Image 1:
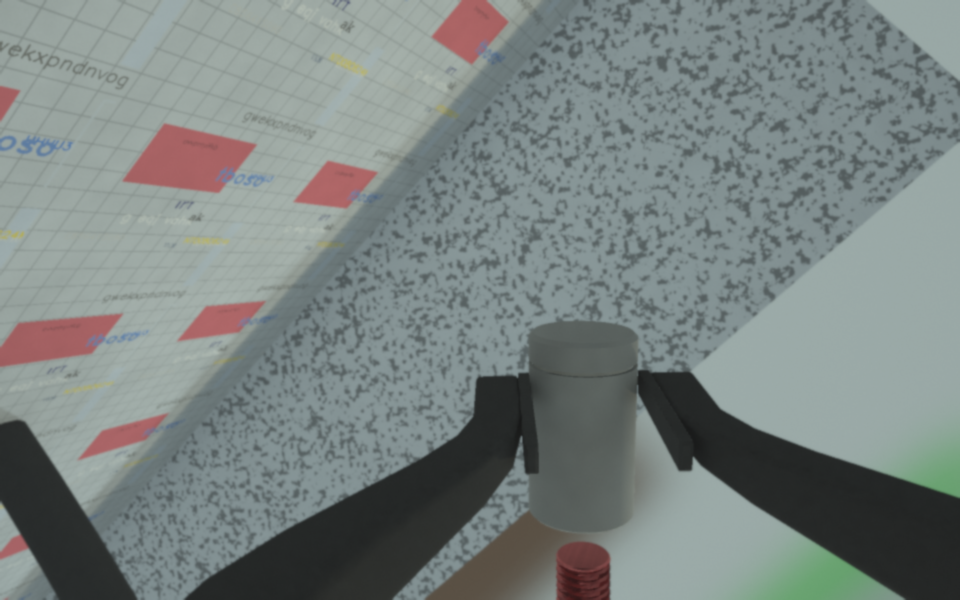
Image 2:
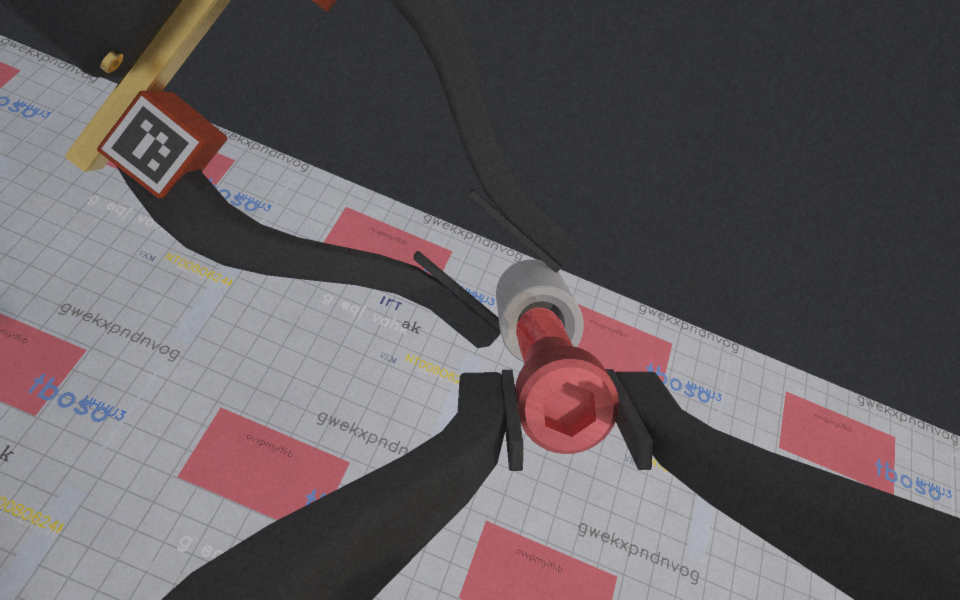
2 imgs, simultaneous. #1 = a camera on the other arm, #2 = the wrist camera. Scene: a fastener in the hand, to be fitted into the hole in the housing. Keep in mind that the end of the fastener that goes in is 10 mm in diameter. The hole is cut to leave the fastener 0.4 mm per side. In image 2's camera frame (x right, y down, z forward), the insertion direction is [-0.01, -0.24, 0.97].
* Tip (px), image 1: (583, 554)
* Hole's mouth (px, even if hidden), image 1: (580, 509)
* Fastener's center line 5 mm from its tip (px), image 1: (583, 579)
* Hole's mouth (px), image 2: (542, 326)
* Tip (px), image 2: (538, 329)
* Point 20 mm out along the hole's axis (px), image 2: (551, 354)
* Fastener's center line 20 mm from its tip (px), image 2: (549, 358)
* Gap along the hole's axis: 7.6 mm
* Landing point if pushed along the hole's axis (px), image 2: (535, 319)
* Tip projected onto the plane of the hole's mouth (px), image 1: (583, 514)
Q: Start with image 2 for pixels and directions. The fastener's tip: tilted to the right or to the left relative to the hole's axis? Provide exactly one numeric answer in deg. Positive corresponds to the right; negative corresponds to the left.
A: -0.9
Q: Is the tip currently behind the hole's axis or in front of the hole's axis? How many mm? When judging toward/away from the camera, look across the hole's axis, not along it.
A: 2.0 mm in front
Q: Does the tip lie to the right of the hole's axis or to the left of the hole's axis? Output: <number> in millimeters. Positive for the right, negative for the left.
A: -0.8
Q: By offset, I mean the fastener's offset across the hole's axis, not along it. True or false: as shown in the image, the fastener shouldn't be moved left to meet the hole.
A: True
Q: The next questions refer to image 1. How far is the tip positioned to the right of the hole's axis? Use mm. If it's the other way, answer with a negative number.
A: +0.5
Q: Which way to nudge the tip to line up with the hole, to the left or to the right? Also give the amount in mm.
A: 0.5 mm left
